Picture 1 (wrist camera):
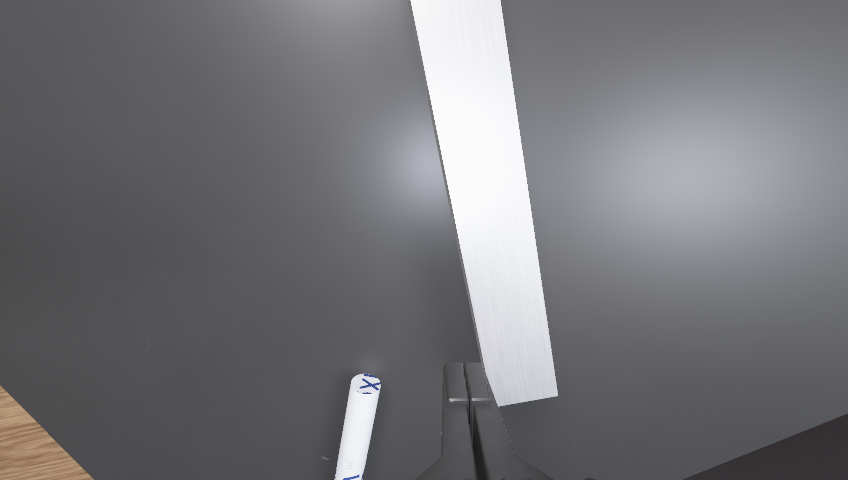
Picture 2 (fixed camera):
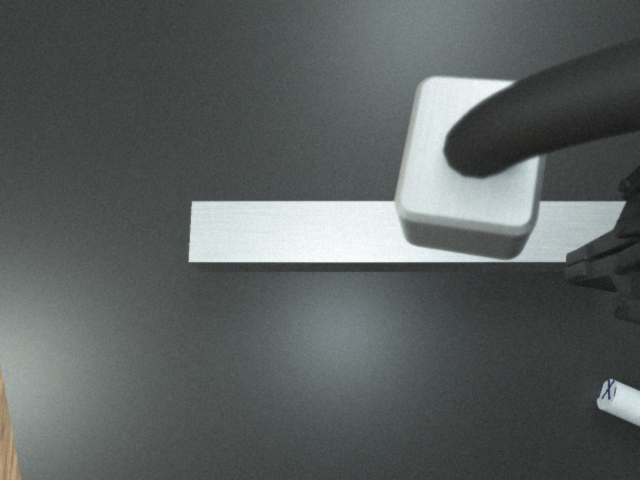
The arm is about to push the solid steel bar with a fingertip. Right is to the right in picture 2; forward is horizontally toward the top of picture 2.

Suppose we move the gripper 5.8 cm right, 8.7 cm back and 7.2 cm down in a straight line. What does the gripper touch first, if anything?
The marker
